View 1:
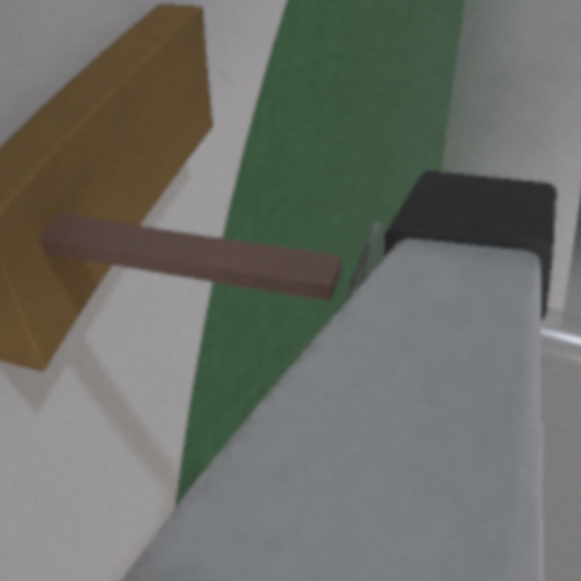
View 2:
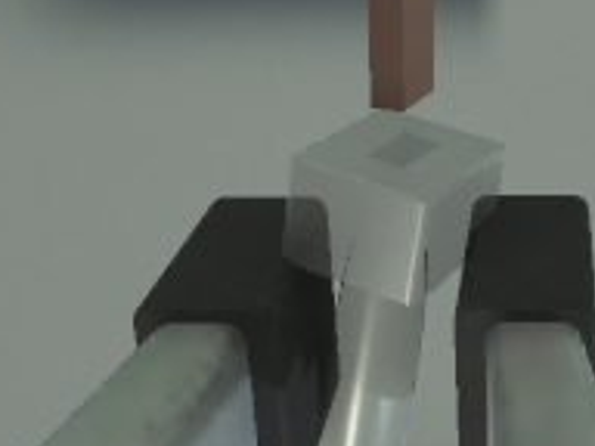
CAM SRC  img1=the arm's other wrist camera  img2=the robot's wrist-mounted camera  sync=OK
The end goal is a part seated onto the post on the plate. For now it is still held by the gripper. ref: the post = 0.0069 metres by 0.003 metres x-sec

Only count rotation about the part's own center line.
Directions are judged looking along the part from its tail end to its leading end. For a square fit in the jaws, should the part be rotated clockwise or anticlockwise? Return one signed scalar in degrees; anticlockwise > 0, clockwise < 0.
-20
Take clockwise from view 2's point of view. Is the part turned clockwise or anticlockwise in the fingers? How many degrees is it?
20° clockwise
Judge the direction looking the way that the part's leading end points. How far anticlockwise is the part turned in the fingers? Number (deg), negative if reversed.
20
